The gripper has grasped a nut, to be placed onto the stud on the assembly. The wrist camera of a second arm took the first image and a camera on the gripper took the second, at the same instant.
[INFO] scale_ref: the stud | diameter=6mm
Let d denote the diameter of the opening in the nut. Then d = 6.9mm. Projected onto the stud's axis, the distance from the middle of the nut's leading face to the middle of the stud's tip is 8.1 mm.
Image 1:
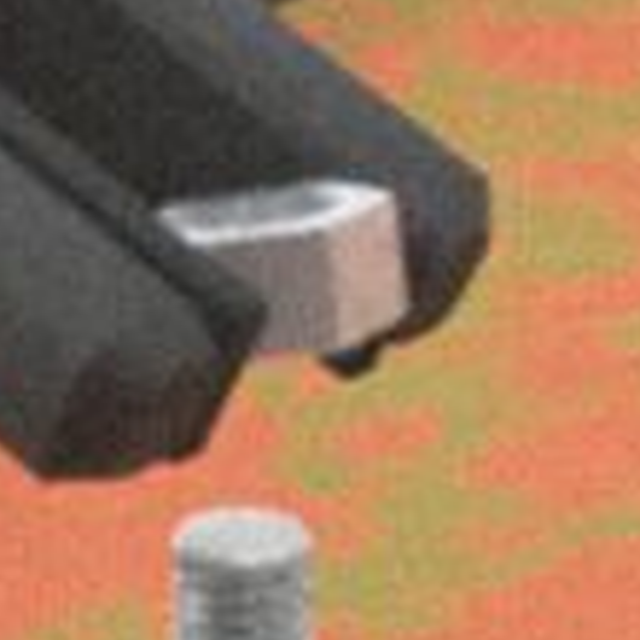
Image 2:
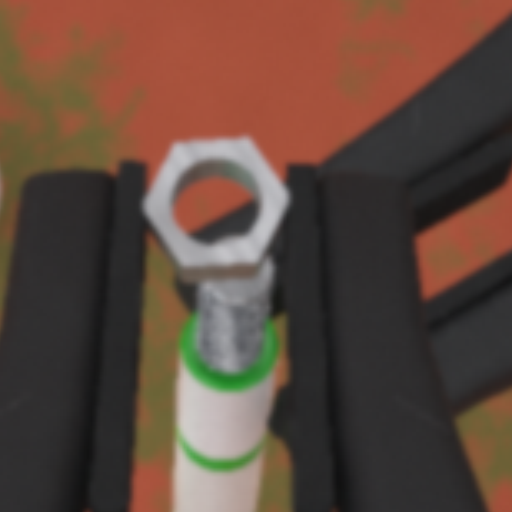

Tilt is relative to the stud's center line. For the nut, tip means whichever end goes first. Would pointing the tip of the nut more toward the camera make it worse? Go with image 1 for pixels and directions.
Yes

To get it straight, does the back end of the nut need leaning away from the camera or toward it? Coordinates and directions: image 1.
Toward the camera

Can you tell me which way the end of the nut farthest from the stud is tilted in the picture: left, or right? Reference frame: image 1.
Left

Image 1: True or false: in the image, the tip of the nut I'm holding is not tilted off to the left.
True

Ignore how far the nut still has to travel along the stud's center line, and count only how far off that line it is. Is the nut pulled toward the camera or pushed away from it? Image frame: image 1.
pushed

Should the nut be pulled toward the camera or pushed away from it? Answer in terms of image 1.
pulled
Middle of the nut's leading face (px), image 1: (272, 334)
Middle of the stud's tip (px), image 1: (242, 532)
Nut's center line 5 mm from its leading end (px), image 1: (257, 214)
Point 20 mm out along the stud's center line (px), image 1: (239, 57)
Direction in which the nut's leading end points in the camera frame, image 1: [0.13, 0.93, 0.35]
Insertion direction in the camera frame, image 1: [0.00, 0.89, 0.46]
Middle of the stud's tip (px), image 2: (236, 268)
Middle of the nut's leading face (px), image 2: (216, 220)
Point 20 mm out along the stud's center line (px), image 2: (247, 152)
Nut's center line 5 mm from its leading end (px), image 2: (216, 202)
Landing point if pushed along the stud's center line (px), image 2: (213, 265)
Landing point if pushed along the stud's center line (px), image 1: (272, 519)

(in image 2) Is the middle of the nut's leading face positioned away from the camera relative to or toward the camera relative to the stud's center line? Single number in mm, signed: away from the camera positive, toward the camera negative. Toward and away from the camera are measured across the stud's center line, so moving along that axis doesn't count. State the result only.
0
